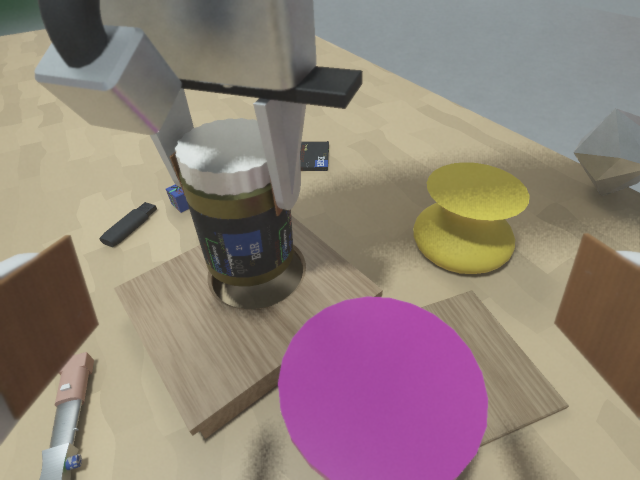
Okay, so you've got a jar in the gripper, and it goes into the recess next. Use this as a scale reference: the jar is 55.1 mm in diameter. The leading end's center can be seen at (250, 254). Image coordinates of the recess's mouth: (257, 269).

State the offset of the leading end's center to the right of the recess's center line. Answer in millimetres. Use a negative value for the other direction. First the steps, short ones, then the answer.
Leading end at (250, 254), recess at (257, 269)
Gap along the axis ≈ 8.4 mm
Pushed straight in, it lands at (252, 263)
Its miss has a component of 3.2 px to the left
Scale that way ≈ 1.57 px/mm
Offset = 3.2 / 1.57 = 2.0 mm
Answer: -2.0

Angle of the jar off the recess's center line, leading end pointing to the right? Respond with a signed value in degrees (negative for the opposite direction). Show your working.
Leading end at (250, 254)
50 mm back along its center line: (239, 191)
If it were straight, that would be at (235, 190)
The difference has a component of 3.5 px to the right
At about 1.86 px/mm, that's 3.5 / 1.86 = 1.9 mm
Its tail end leans asin(1.9 / 50) = 2° that way, so its leading end points to the left
Answer: -2

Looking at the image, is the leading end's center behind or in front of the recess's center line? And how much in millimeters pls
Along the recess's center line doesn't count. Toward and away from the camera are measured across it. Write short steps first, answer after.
Leading end at (250, 254), recess at (257, 269)
Gap along the axis ≈ 8.4 mm
Pushed straight in, it lands at (252, 263)
Its miss has a component of 6.9 px away from the viewer
Scale that way ≈ 1.11 px/mm
Offset = 6.9 / 1.11 = 6.2 mm
Answer: 6.2 mm behind

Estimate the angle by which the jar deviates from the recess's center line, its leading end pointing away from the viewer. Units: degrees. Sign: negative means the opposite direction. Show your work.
Leading end at (250, 254)
50 mm back along its center line: (239, 191)
If it were straight, that would be at (235, 190)
The difference has a component of 1.3 px toward the viewer
At about 1.06 px/mm, that's 1.3 / 1.06 = 1.2 mm
Its tail end leans asin(1.2 / 50) = 1° that way, so its leading end points away from the viewer
Answer: 1

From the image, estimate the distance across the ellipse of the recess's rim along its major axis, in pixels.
93

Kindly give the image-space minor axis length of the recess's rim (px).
67

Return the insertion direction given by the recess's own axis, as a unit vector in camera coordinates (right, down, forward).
[0.04, 0.72, 0.69]

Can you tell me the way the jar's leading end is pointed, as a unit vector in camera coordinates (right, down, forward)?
[-0.01, 0.72, 0.70]
